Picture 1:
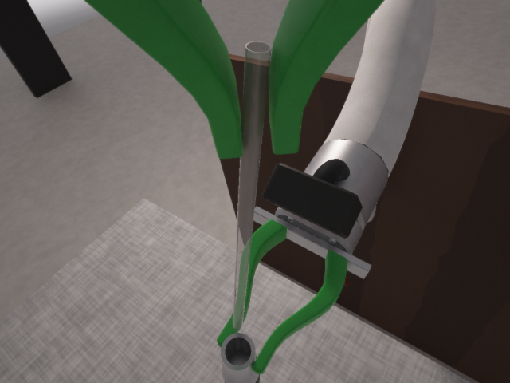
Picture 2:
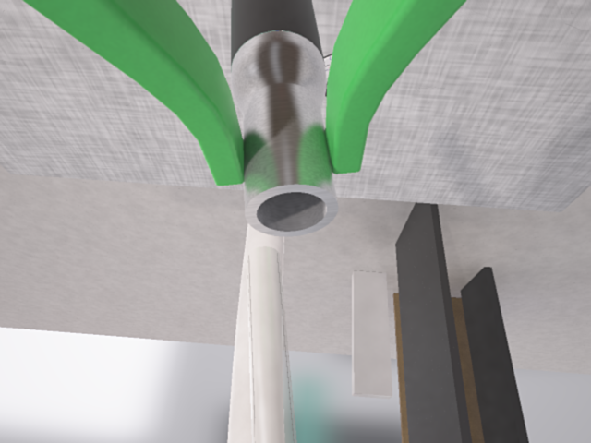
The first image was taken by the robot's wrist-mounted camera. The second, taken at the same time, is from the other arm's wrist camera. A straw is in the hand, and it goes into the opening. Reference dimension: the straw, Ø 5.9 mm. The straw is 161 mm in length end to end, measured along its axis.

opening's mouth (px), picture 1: (238, 351)
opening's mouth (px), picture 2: (291, 213)
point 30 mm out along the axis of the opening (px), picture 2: (305, 351)
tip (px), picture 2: (263, 255)
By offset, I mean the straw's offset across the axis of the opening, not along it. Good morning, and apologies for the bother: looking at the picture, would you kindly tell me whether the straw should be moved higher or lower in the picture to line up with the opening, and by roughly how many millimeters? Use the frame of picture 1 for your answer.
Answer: Lower, by 11 mm
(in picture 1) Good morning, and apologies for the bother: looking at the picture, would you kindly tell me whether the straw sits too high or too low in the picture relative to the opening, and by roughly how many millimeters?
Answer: Too high, by 11 mm
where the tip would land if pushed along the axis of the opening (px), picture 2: (260, 190)
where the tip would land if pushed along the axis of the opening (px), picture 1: (238, 331)
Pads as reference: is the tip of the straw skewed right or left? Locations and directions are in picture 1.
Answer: left
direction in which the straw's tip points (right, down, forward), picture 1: [-0.07, 0.68, 0.73]
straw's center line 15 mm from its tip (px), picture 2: (268, 336)
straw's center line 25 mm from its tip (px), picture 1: (239, 305)
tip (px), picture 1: (237, 324)
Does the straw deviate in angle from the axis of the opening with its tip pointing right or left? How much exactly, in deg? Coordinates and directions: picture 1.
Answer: 4° left
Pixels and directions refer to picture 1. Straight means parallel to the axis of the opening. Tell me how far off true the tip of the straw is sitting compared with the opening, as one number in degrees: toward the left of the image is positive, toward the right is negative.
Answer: 4°
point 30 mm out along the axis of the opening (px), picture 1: (235, 336)
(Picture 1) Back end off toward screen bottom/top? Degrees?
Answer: Toward screen top, 4°
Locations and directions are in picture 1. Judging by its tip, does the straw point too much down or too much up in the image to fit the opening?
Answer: down
